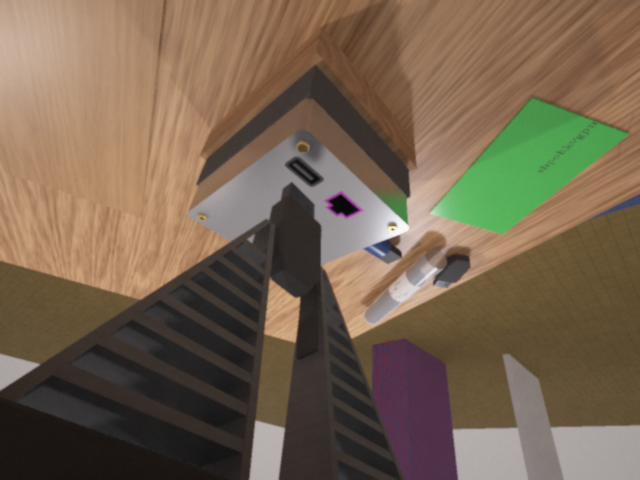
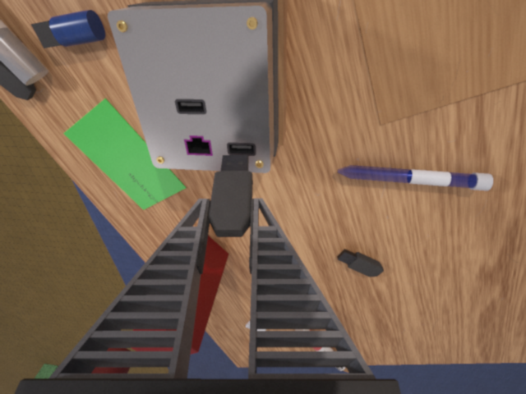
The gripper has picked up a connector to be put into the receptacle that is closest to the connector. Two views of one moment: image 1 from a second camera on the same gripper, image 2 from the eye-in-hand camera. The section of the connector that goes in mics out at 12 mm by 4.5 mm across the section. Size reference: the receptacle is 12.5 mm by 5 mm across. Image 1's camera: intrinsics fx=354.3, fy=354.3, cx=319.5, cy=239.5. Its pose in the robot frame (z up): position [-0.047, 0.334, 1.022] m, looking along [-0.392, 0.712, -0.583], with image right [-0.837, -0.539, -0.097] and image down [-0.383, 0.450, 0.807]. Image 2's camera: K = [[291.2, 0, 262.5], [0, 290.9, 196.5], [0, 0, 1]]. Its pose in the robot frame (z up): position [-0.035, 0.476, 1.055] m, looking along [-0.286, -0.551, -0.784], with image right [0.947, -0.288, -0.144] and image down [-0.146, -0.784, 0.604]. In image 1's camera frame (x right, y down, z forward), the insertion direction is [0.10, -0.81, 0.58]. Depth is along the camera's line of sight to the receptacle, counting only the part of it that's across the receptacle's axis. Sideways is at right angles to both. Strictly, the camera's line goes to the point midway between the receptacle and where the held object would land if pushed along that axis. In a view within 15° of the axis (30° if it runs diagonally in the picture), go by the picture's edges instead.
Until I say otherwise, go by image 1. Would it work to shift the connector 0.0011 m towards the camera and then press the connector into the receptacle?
Not yet. Tilt the connector's tail end 2° left and 15° away from the camera, pivoting on its tip. Turn it 2° counterclockwise, as seen from its tail end. Then make that move, and guide it straight in.
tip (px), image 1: (299, 196)
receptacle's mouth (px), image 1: (304, 172)
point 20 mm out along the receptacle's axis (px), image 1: (297, 214)
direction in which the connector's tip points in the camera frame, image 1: [0.01, -0.64, 0.77]
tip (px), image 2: (235, 158)
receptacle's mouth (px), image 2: (241, 149)
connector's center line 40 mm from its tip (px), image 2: (229, 230)
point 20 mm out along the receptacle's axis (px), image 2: (232, 170)
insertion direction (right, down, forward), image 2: [0.14, -0.60, 0.78]
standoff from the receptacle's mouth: 0.0111 m
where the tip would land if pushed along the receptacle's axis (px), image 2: (240, 147)
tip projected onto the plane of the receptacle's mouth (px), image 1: (303, 174)

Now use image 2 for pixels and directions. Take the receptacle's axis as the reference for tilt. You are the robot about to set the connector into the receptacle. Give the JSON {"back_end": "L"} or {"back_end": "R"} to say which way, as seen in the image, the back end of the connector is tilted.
{"back_end": "R"}

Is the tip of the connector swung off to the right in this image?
No.
